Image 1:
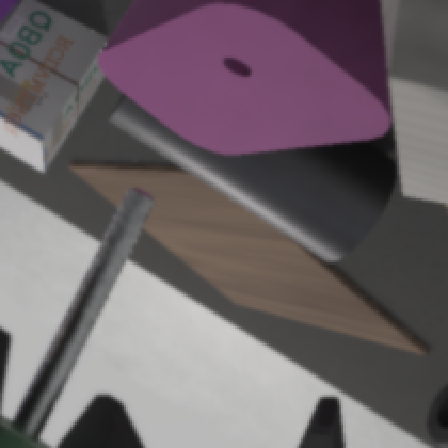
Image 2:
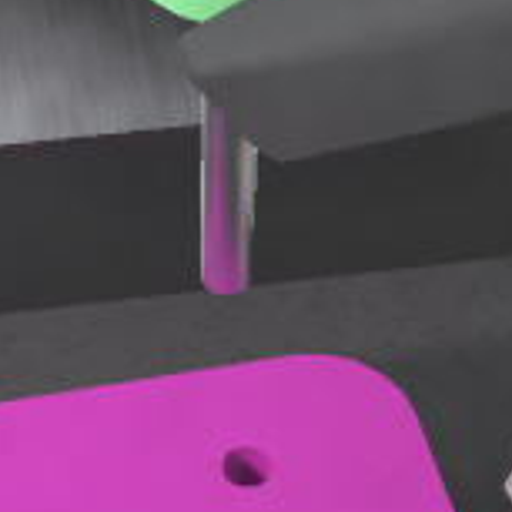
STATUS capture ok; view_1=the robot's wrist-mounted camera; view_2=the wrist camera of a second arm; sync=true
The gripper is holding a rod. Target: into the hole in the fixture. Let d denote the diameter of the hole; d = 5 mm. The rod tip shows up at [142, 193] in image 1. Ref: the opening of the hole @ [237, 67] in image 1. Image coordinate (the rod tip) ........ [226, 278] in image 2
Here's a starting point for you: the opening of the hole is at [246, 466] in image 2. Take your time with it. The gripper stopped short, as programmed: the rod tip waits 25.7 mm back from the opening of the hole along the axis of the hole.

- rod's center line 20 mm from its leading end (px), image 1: [82, 314]
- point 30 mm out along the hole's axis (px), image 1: [148, 225]
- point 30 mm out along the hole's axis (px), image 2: [265, 257]
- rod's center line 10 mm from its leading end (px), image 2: [227, 205]
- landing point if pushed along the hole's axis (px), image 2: [215, 453]
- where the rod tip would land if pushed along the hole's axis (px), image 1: [217, 61]
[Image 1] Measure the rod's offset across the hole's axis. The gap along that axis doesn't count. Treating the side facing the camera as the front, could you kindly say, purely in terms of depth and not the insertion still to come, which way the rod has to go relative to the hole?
Toward the front
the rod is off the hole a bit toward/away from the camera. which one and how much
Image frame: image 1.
away, 2 mm
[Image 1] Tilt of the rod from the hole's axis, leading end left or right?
left
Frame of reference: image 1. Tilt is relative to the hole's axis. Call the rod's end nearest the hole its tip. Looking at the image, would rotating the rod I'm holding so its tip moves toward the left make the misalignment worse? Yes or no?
Yes
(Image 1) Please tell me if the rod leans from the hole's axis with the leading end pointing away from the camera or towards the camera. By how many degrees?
4° towards
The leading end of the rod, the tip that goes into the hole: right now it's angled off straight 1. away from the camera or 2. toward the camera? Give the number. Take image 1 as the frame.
2
